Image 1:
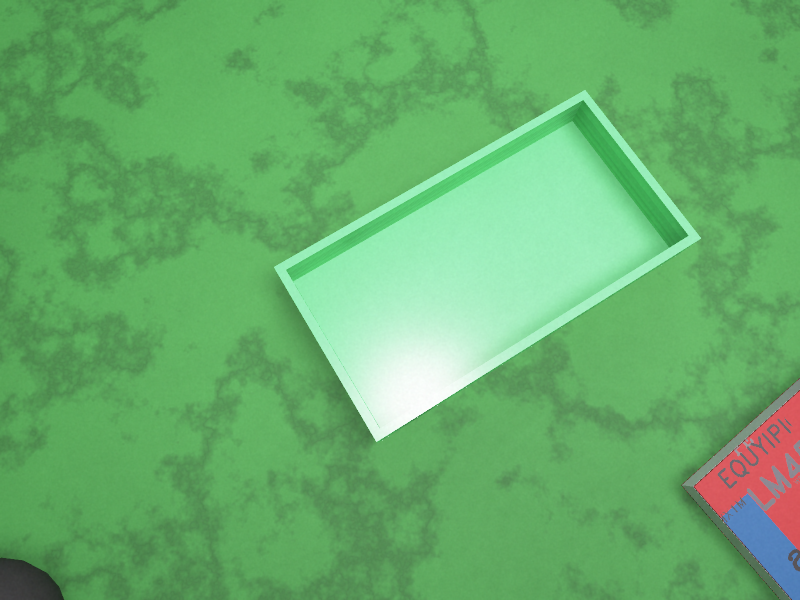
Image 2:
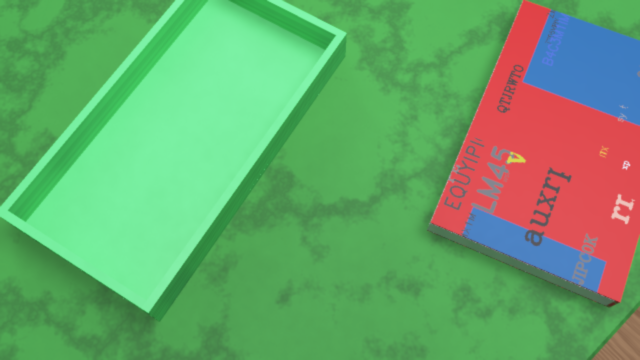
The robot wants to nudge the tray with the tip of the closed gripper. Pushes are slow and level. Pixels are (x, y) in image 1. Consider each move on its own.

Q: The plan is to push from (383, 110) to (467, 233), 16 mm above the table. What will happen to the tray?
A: It slides along with almost no turn.

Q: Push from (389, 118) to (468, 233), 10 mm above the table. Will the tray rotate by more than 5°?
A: No

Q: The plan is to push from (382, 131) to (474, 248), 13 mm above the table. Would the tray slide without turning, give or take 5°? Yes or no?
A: Yes

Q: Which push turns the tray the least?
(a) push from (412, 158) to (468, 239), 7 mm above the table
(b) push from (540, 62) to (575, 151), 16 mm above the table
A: (a)

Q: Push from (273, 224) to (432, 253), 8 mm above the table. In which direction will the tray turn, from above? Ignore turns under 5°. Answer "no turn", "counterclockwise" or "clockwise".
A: counterclockwise

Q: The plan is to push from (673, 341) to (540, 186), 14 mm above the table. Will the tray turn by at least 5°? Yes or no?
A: Yes

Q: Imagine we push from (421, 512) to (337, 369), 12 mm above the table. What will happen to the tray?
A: It slides, and turns clockwise by about 20° (seen from above).

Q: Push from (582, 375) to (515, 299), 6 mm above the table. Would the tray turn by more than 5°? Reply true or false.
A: false

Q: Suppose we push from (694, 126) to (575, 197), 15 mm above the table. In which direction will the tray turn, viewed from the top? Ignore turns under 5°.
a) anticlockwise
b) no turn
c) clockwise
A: b

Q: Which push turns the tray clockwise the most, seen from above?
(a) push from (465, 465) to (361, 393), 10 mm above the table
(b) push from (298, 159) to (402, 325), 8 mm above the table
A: (a)
